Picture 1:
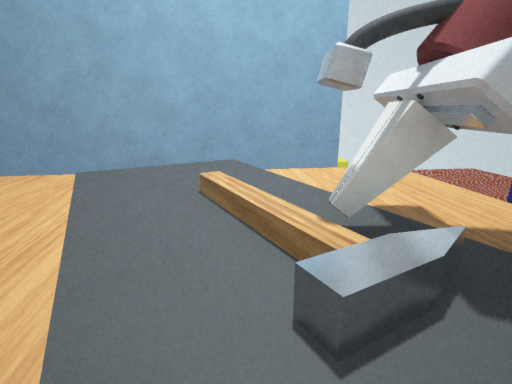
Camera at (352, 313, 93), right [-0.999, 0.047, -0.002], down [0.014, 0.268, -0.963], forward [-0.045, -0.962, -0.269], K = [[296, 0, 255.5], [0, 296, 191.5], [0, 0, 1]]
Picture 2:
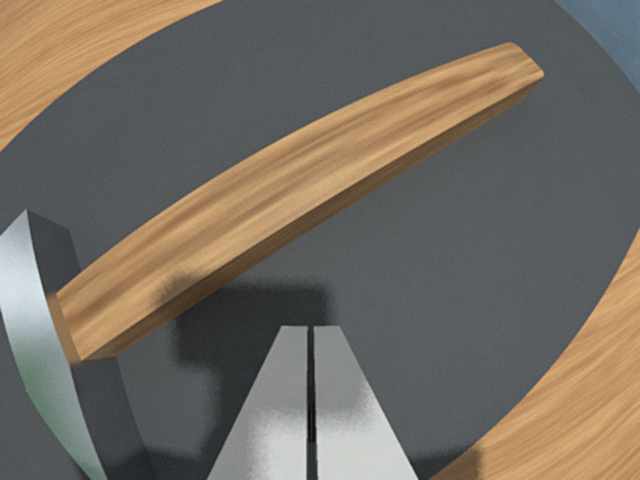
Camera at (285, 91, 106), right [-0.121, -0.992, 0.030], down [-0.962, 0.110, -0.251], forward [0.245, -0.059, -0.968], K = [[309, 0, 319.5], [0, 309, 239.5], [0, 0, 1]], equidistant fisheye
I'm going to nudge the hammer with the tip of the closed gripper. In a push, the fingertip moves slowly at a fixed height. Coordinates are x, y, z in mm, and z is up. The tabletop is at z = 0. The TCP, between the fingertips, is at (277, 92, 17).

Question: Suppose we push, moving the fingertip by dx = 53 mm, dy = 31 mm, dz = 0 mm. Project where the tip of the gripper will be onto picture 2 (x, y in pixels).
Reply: (200, 189)

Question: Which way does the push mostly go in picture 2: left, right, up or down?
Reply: up

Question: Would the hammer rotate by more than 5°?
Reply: Yes.
